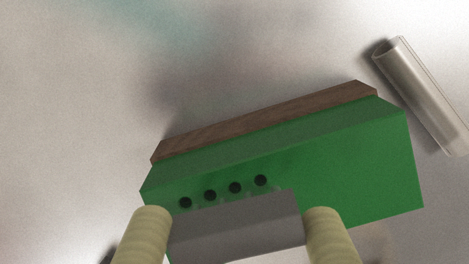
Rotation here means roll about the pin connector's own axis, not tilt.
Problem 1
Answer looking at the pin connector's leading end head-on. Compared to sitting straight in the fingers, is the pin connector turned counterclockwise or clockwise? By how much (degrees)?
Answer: Clockwise, 15.4 degrees
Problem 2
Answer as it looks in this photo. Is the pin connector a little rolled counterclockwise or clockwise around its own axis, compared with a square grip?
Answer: Counterclockwise
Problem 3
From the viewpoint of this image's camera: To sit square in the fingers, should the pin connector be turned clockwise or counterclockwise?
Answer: Clockwise
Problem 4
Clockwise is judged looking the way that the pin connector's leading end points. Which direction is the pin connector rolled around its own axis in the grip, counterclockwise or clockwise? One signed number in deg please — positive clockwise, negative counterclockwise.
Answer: -15.4
